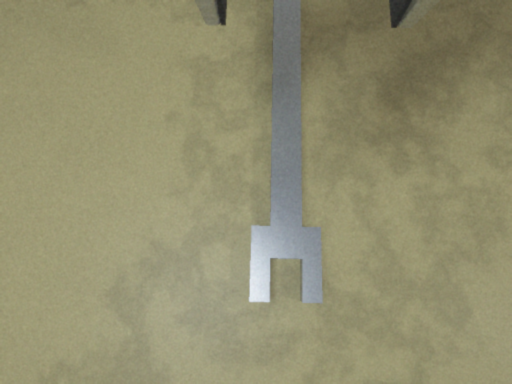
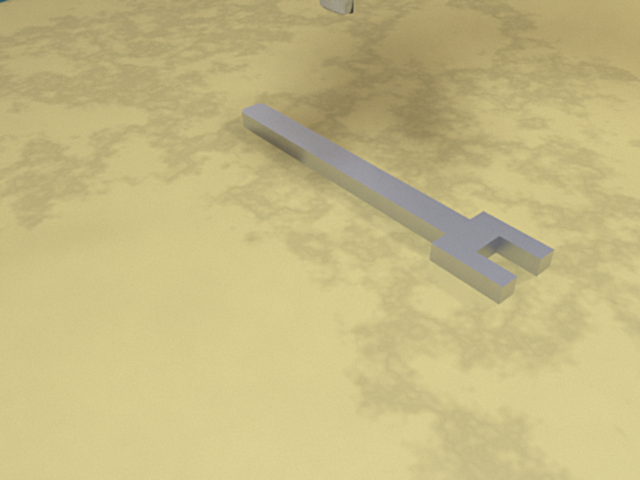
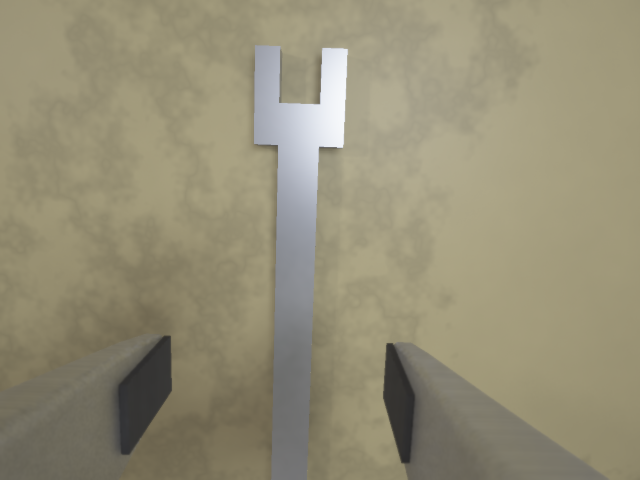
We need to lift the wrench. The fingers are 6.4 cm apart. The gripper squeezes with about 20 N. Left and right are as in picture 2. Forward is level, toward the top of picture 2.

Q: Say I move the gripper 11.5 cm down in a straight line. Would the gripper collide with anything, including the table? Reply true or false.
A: false
